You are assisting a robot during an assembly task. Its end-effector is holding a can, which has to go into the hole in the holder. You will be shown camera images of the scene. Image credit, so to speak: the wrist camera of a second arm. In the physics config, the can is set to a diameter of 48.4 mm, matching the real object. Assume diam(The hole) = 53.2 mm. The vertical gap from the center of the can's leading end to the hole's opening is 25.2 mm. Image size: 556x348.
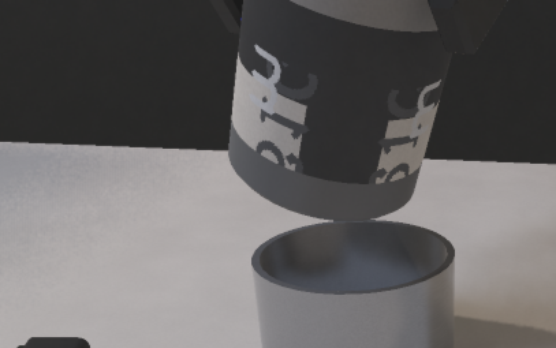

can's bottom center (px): x=322, y=173
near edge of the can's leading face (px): x=319, y=218
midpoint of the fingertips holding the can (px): x=327, y=22
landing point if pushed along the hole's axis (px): x=328, y=264
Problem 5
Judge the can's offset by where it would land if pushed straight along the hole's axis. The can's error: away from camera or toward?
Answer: Toward the camera.
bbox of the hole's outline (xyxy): [260, 222, 446, 290]
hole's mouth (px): x=353, y=253
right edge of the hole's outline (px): x=446, y=248
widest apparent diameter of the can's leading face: 173 px
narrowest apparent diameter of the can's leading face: 84 px
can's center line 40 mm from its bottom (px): x=351, y=15
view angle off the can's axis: 61.7°
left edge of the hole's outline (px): x=259, y=258
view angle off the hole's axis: 69.1°
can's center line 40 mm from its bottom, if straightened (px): x=310, y=2
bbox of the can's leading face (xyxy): [236, 130, 405, 221]
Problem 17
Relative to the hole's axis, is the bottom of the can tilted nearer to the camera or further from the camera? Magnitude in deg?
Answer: further, 13.4°
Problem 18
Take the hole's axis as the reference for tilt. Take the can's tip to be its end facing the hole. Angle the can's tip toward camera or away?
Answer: toward
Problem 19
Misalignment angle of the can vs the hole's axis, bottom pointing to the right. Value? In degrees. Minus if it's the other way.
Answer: -13.5
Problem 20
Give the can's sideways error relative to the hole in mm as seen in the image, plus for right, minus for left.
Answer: -7.1 mm
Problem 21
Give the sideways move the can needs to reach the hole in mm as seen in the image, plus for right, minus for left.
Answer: +7.1 mm
